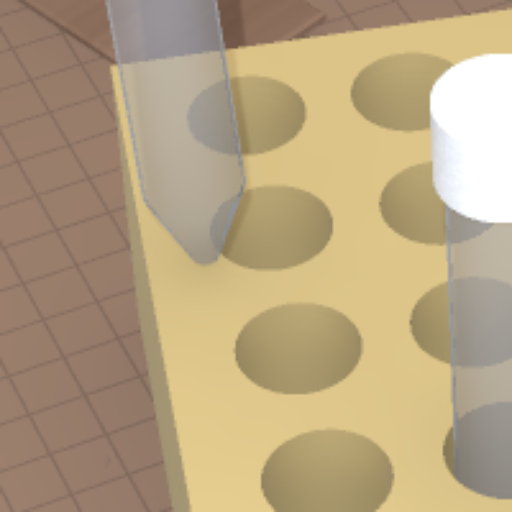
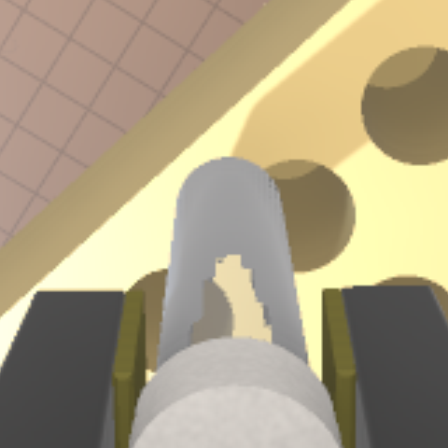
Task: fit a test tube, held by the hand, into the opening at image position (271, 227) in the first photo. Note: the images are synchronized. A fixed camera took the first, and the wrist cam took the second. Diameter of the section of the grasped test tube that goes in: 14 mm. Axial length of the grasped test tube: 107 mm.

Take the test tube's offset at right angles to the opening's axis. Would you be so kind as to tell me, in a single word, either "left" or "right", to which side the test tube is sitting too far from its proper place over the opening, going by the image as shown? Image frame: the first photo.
left

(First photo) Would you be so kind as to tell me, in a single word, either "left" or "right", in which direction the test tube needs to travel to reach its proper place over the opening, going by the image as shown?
right

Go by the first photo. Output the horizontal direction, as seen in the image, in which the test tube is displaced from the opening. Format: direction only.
left

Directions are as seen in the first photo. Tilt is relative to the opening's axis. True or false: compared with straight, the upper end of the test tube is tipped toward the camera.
False

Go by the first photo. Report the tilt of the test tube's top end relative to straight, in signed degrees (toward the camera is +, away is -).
-3°

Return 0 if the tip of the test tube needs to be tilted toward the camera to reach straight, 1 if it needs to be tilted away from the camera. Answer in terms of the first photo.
1

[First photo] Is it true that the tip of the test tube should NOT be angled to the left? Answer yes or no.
no

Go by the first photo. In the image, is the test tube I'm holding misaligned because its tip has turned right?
Yes

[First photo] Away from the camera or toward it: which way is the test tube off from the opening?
toward

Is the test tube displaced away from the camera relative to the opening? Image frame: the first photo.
No
